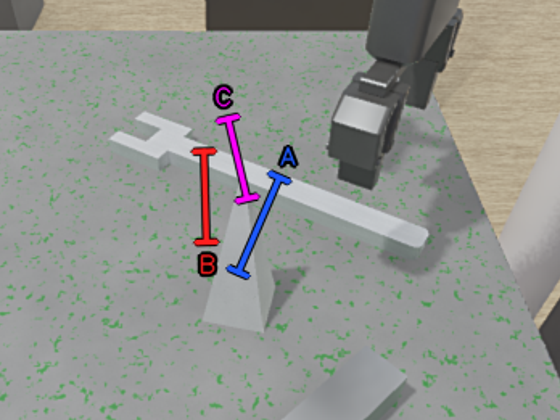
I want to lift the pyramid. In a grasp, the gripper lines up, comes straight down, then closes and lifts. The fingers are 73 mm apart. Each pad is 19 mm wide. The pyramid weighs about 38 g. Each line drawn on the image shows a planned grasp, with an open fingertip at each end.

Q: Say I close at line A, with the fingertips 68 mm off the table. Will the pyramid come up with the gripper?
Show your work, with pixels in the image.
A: Open fingertips: (238, 272) and (279, 177)
Way in: clear.
The fingers overlap it by 21 mm from their tips.
Width at the pads: 10 mm
Once gripped, the pads press on it about 10° from head-on.
Weight: about 38 g
Center of mass: (240, 275), 3 mm horizontally from the middle of where it's gripped
The pads can hold that.
Answer: Yes.
